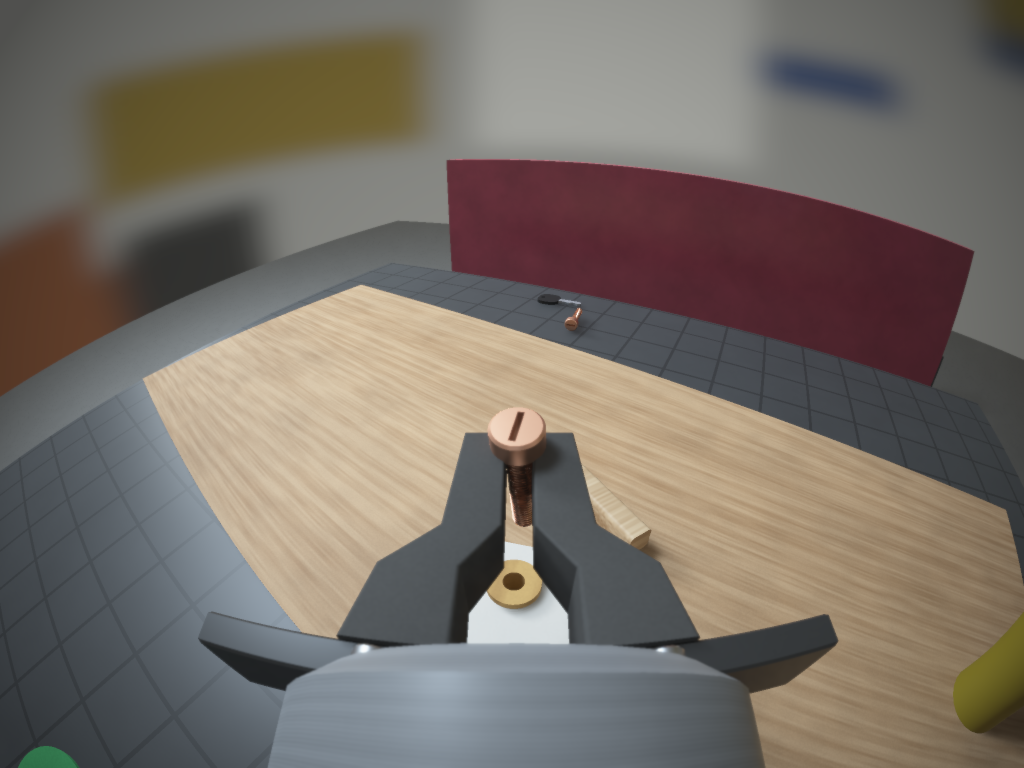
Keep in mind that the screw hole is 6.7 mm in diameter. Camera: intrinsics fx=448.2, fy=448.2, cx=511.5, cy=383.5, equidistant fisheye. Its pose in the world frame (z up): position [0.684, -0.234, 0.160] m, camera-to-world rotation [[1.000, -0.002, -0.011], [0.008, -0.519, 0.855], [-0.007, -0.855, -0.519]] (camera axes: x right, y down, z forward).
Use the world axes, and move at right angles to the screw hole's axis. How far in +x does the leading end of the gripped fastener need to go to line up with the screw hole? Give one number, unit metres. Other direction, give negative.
-0.0028
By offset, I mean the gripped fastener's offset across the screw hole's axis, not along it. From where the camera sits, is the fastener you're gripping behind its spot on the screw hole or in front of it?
Behind
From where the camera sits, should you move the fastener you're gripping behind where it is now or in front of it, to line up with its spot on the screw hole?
In front
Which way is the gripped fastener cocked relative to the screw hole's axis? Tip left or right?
right
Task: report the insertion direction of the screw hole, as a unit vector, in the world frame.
[0.00, 0.00, -1.00]
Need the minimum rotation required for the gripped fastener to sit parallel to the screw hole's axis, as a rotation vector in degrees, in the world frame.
[-11, 3, 0]
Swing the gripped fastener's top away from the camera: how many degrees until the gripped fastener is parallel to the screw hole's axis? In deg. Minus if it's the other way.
11
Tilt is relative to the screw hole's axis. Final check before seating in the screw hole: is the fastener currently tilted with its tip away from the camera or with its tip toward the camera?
It is tilted with its tip 11° away from the camera.
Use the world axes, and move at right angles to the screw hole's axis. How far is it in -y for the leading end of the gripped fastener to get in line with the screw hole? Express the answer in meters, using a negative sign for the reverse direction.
0.0012
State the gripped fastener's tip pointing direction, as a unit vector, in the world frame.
[0.06, 0.19, -0.98]
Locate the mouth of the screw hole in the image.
[513, 581]
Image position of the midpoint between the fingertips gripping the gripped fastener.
[519, 458]
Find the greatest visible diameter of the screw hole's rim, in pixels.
23
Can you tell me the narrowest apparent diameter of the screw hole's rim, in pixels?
18
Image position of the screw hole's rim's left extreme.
[502, 581]
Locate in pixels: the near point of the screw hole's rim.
[513, 590]
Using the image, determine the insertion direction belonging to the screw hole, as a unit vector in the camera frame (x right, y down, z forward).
[0.01, 0.85, 0.52]
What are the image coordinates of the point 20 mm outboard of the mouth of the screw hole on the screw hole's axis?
[513, 540]
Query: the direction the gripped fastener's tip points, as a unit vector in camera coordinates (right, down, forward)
[0.07, 0.74, 0.67]
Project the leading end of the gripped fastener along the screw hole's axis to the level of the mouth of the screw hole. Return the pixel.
[523, 578]
